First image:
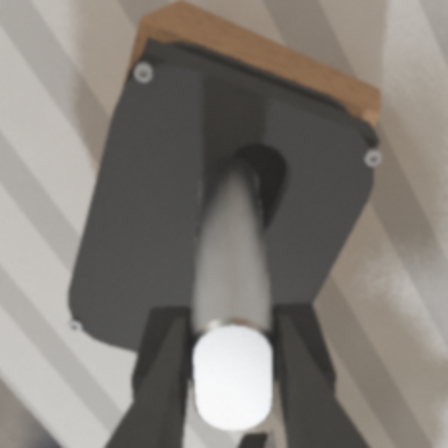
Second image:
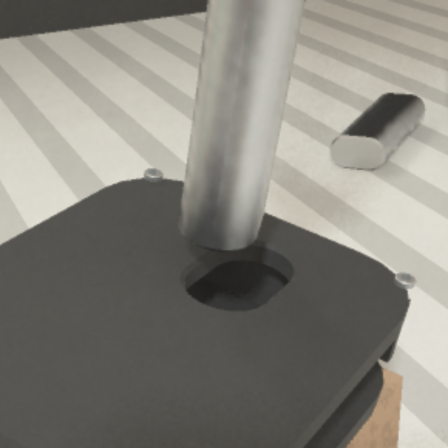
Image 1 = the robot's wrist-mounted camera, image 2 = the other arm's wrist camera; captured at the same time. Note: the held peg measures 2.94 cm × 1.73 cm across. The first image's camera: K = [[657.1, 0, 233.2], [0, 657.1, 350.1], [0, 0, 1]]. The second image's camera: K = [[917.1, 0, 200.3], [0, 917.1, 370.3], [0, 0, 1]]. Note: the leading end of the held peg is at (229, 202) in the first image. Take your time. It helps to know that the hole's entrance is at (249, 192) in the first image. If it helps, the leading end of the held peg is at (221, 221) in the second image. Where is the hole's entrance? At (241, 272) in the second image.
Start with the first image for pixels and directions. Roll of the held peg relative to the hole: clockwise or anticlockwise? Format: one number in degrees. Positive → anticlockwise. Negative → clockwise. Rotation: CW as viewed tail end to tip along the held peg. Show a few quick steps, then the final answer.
Across its tip, its midline runs from (204, 202) to (254, 201)
Matched to the hole, that would run from (205, 194) to (252, 210)
So it's rolled about 21° anticlockwise
So: 21
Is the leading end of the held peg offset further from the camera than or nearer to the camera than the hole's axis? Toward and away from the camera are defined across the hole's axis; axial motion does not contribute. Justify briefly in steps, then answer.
The first image: tip at (229, 202), hole at (249, 192)
The second image: tip at (221, 221), hole at (241, 272)
Let g be the gap along the axis, d the offset away from the first image's camera, and s the offset to the right in the first image
s ≈ -6.4 mm
In the first image it looks 2.2 mm out along the axis: 0.42 g + 0.91 d + 0.03 s = 2.2
In the second image it looks 10.5 mm out along the axis: 0.85 g - 0.53 d - 0.01 s = 10.5
Solving: g = 10.8 mm, d = -2.4 mm
So: nearer
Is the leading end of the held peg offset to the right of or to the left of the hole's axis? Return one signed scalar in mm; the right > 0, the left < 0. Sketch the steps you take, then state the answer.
Tip at (229, 202), hole at (249, 192)
Gap along the axis ≈ 10.8 mm
Pushed straight in, it lands at (229, 187)
Its miss has a component of 20.4 px to the left
Scale that way ≈ 3.19 px/mm
Offset = 20.4 / 3.19 = 6.4 mm
So: -6.4
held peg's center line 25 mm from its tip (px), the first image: (230, 242)
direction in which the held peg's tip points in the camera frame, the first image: [-0.01, -0.61, 0.79]
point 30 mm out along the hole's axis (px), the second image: (263, 151)
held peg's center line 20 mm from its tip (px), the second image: (235, 137)
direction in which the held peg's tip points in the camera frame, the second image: [-0.13, 0.78, 0.61]
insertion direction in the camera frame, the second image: [-0.13, 0.78, 0.62]
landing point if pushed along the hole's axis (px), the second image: (215, 262)
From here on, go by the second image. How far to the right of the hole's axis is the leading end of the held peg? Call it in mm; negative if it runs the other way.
-6.3
